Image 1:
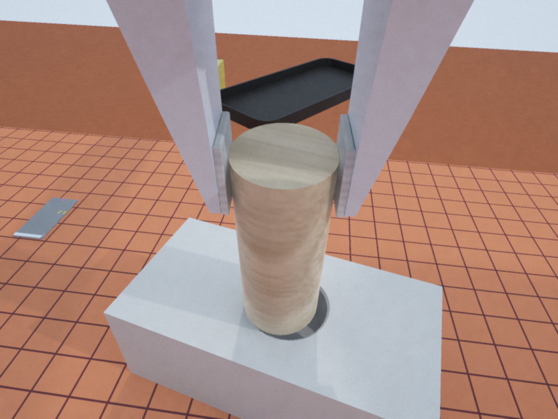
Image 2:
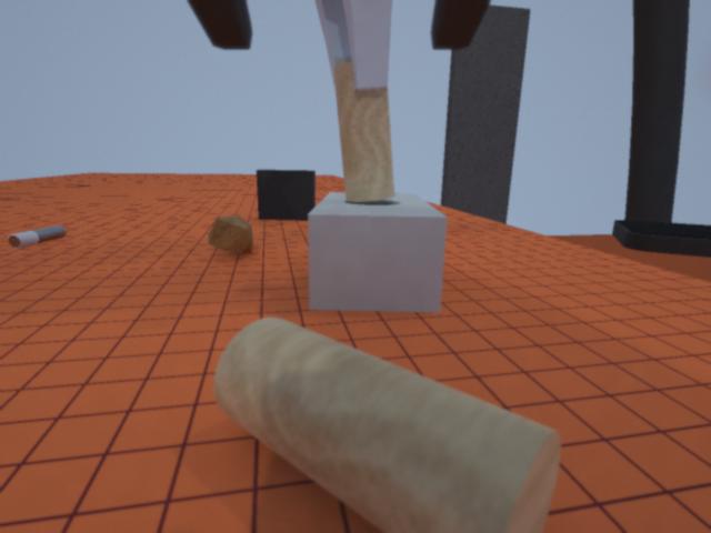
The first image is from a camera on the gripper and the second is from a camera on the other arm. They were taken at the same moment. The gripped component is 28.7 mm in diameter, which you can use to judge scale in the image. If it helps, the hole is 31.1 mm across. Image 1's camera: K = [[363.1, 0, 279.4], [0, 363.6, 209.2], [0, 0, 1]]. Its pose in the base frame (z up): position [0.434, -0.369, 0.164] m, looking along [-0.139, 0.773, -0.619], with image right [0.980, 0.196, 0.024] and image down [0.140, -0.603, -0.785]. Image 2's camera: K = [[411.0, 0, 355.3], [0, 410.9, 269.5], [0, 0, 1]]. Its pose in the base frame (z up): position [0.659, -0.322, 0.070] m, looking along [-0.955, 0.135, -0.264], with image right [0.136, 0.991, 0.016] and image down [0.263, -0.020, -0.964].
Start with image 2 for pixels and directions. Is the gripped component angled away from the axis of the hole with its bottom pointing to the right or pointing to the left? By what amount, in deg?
6.1 degrees right

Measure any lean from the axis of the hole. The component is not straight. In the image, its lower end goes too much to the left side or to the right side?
right

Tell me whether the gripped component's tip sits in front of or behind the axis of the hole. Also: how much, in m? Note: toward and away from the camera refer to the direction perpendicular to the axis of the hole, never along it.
0.0029 m behind

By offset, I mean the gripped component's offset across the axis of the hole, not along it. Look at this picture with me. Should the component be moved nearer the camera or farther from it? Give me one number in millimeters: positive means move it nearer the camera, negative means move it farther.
+2.9 mm
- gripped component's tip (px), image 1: (280, 300)
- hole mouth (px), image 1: (288, 303)
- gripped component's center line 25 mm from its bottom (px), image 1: (281, 261)
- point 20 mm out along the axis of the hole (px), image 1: (290, 269)
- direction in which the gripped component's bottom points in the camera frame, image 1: [-0.01, 0.71, 0.70]
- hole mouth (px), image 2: (372, 202)
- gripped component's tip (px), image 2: (370, 198)
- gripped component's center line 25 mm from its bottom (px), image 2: (366, 153)
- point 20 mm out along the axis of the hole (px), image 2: (373, 166)
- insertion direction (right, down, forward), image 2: [-0.02, 0.96, 0.26]
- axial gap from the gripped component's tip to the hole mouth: 0.0021 m
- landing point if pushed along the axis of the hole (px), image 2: (370, 201)
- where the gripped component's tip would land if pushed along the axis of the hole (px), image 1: (280, 303)
